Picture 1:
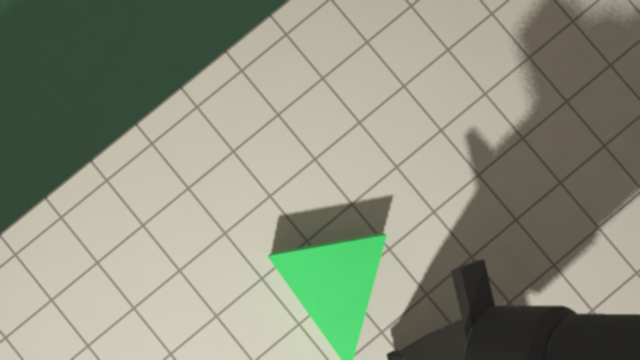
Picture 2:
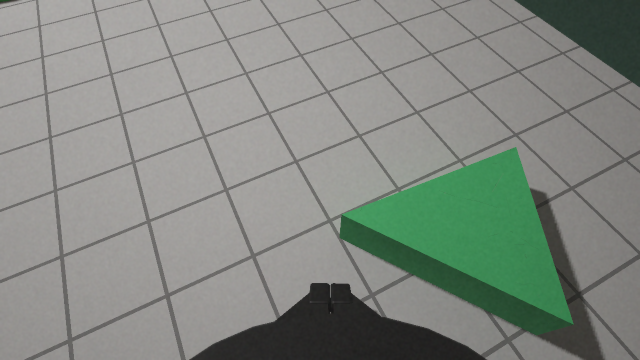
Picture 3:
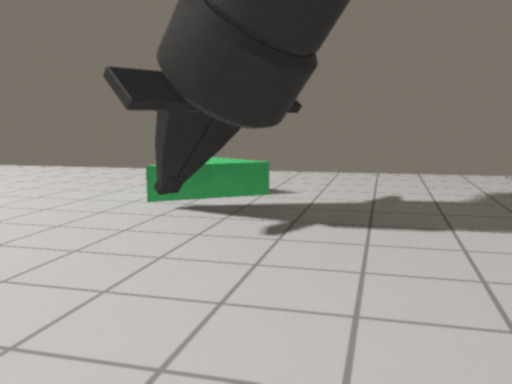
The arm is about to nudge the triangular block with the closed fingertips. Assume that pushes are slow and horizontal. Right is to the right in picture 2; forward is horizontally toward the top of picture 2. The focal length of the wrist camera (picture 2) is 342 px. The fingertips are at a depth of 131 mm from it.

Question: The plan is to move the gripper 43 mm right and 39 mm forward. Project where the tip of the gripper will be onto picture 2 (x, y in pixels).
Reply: (426, 201)

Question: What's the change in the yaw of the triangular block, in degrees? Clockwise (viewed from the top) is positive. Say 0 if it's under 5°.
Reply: 38
